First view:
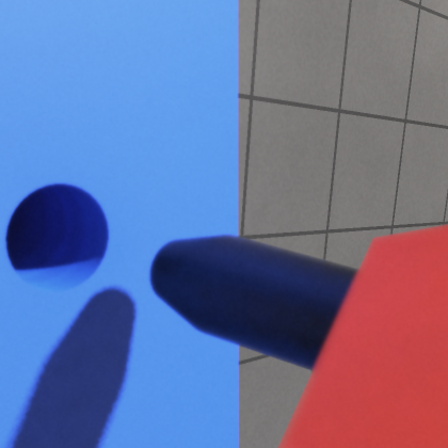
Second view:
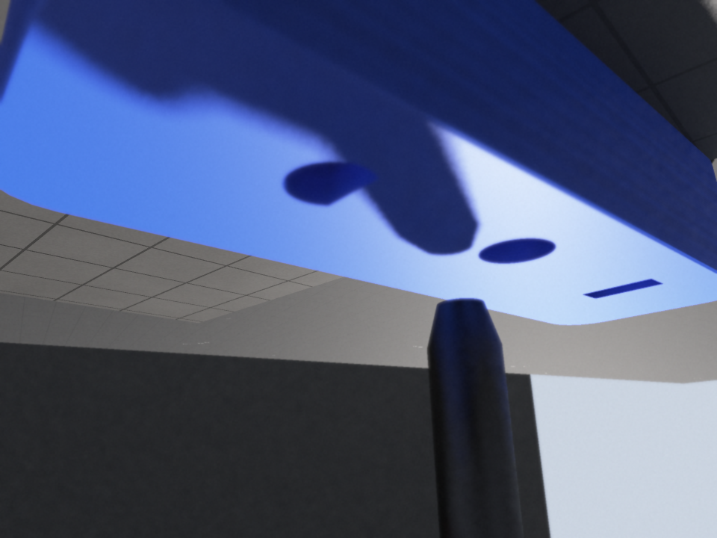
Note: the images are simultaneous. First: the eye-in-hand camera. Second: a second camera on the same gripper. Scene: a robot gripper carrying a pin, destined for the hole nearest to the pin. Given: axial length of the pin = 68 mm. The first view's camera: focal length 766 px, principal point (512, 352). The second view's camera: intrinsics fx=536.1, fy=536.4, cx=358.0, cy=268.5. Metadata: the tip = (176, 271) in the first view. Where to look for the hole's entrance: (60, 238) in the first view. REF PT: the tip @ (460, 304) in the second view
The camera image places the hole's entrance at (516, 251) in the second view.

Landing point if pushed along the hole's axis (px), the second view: (456, 262)
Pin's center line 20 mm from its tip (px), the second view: (472, 438)
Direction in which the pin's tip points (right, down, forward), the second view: [-0.03, -0.95, 0.31]
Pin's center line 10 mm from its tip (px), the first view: (244, 292)
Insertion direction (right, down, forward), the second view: [-0.03, -0.95, 0.31]

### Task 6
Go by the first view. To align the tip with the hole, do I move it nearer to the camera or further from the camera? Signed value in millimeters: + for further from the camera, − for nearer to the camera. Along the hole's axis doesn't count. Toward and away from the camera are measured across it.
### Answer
-9

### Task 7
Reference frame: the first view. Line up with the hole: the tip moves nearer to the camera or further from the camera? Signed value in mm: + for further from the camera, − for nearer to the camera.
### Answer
-9
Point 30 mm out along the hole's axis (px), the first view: (284, 307)
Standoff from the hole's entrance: 7 mm
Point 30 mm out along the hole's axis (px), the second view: (542, 460)
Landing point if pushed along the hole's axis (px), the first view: (133, 257)

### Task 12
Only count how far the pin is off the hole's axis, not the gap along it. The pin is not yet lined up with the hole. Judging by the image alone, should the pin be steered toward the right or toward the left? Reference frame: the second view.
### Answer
Toward the right

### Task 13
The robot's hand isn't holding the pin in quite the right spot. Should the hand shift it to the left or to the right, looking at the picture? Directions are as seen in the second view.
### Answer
It should shift it to the right.
